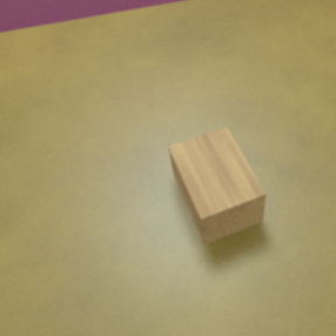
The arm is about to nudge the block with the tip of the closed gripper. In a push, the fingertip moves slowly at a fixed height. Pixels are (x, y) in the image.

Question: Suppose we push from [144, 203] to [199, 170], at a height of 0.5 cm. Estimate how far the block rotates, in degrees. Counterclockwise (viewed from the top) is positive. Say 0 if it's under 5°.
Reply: -34
